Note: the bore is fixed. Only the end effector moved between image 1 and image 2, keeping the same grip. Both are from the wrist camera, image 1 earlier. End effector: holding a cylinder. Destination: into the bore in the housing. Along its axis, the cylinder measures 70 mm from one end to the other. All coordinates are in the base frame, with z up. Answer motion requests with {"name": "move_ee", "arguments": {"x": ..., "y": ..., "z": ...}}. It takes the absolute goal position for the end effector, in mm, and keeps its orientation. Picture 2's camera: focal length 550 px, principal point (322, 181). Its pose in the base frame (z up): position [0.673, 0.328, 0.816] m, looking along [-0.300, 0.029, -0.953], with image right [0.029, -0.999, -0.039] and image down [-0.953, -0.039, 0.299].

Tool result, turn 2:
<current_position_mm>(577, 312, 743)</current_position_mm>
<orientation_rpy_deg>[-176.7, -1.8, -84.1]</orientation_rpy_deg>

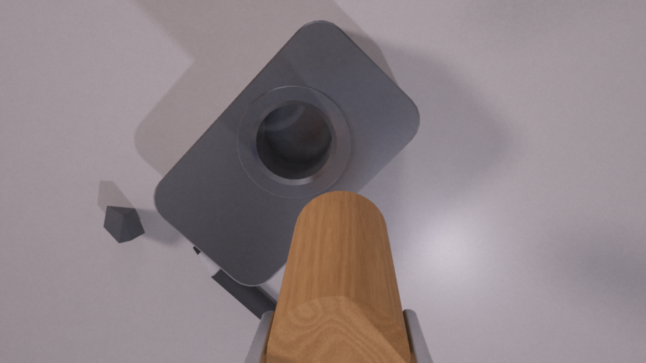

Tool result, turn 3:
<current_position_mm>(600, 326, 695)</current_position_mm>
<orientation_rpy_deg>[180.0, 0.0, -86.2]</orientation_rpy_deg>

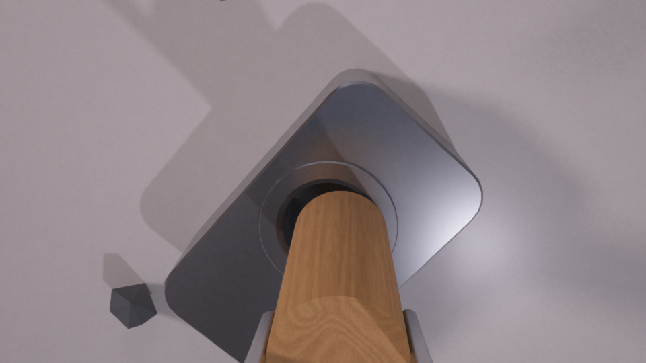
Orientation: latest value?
[180.0, 0.0, -86.2]

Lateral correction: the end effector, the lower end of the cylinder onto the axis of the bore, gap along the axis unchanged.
{"name": "move_ee", "arguments": {"x": 601, "y": 330, "z": 695}}
